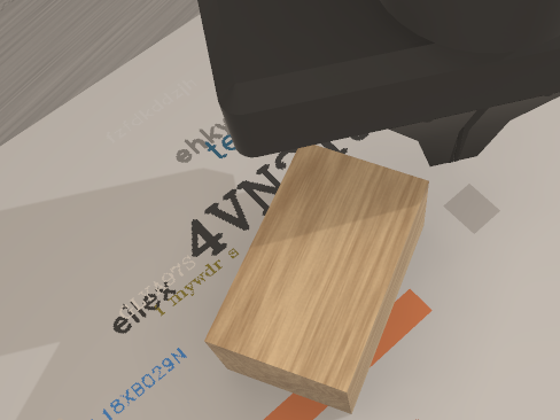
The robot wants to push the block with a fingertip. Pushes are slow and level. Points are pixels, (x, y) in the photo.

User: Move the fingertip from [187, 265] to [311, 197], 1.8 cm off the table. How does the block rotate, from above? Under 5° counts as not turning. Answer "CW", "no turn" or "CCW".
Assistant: CW
